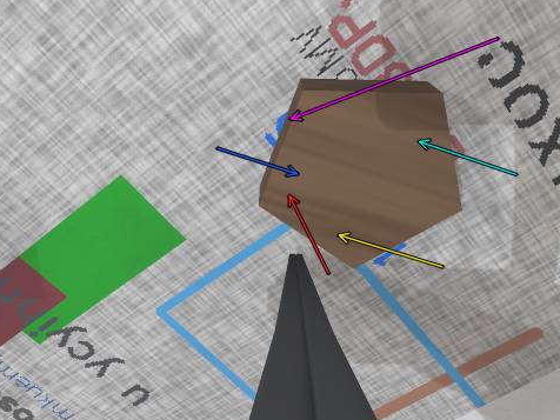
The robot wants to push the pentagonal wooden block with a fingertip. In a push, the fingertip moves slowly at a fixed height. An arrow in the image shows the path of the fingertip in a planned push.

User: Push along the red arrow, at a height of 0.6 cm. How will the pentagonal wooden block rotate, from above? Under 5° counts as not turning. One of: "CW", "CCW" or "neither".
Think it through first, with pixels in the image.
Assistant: The push goes from (328, 273) to (289, 195).
In the image, it goes mostly up.
The center of mass is at (359, 168).
The push's line passes left of the center of mass.
Pushing up, left of the center of mass, turns it clockwise.
Answer: CW
